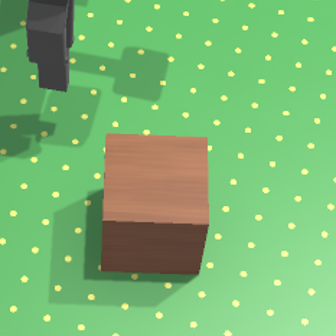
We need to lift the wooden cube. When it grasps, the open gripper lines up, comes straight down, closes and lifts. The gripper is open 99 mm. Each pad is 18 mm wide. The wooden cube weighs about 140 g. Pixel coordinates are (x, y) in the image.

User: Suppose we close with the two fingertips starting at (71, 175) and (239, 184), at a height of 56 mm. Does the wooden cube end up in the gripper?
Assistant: Yes.
